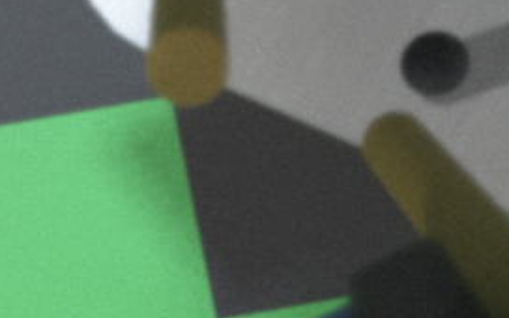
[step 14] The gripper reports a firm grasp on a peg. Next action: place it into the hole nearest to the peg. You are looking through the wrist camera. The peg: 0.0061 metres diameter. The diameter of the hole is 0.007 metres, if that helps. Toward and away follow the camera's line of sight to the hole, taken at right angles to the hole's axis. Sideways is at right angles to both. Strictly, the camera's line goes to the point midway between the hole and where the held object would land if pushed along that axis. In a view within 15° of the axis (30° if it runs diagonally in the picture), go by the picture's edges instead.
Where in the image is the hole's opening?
[434, 63]
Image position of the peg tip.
[394, 143]
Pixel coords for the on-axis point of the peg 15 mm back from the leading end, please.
[442, 199]
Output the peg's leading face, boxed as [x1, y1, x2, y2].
[362, 110, 426, 174]
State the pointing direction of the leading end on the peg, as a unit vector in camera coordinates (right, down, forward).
[-0.20, -0.23, 0.95]
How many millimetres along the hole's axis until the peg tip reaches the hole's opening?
11.5 mm
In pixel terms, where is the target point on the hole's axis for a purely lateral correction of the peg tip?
[455, 108]
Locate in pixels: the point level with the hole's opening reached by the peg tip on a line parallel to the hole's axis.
[378, 95]
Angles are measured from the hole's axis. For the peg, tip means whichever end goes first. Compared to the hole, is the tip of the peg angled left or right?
Left.
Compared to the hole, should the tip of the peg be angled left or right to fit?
Right.
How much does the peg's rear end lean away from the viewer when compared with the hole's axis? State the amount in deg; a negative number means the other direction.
-2.9
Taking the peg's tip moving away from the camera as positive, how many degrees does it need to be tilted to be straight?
-2.9°
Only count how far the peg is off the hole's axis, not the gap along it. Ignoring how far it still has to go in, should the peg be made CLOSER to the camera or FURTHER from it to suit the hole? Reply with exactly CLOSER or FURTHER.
CLOSER
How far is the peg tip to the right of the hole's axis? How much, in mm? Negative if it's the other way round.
-6.3
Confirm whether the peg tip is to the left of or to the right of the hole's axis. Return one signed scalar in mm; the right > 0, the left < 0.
-6.3
